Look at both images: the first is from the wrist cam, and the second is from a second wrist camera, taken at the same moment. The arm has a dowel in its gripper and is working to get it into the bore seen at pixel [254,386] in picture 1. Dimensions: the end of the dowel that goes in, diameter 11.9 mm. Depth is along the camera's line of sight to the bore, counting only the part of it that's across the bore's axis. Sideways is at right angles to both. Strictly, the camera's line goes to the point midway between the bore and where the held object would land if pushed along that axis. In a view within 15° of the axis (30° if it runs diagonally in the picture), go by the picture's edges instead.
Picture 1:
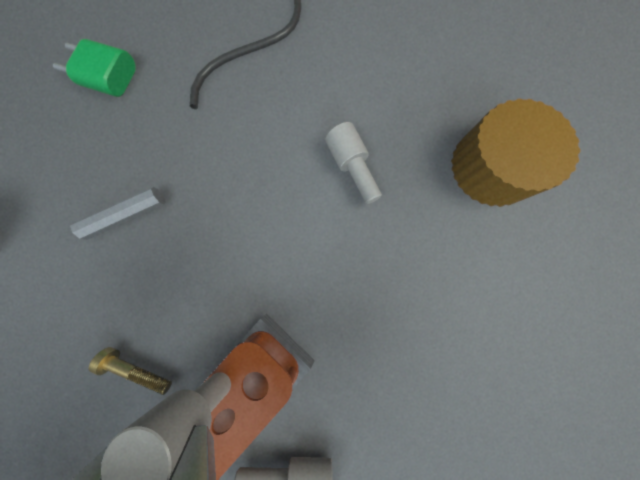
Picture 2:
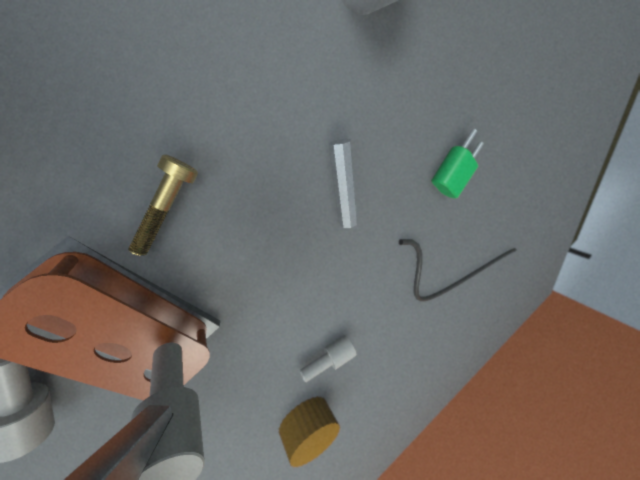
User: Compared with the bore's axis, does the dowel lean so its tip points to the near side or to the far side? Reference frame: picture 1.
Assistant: far side
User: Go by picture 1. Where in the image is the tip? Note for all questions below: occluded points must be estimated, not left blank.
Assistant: x=220, y=383
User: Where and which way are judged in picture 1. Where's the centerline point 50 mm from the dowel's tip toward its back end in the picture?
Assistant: x=145, y=457
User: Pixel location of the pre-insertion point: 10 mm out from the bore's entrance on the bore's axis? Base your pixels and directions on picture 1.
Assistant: x=248, y=396
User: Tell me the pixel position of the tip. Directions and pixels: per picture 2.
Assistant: x=167, y=351
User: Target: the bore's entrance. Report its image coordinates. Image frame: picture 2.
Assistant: x=161, y=371
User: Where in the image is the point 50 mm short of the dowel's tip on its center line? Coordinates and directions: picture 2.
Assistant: x=165, y=466
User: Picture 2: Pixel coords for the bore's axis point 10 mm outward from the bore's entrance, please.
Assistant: x=159, y=388
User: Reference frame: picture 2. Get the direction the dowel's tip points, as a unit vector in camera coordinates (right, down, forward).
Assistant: [-0.48, -0.38, 0.79]
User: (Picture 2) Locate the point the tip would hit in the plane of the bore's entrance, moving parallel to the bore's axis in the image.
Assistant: x=168, y=344
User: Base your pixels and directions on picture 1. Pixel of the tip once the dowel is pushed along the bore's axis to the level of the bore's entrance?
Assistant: x=224, y=379
